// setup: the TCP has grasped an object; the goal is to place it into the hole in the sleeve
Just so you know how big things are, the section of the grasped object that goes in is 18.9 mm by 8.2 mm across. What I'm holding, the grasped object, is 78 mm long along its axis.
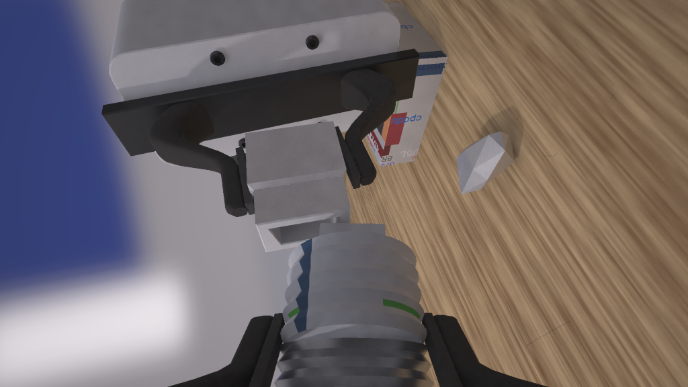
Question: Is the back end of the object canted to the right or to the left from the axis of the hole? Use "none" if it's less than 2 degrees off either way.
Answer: left
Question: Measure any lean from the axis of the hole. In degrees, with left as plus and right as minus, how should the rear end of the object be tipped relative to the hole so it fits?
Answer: -11.2°
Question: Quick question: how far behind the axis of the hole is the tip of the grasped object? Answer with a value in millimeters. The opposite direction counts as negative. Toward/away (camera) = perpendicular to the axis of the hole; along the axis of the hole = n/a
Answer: 1
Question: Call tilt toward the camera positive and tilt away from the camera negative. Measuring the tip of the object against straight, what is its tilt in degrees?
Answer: -2.6°
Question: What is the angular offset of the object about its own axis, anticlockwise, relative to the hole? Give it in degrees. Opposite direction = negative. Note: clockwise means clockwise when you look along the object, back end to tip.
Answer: -1.9
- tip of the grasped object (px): (351, 230)
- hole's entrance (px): (306, 232)
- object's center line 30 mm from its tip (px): (353, 332)
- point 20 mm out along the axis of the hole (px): (316, 295)
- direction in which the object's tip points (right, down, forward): [0.00, -0.77, 0.64]
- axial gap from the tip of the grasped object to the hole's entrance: 2 mm
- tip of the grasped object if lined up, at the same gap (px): (307, 237)
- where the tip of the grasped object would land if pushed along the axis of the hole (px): (350, 225)
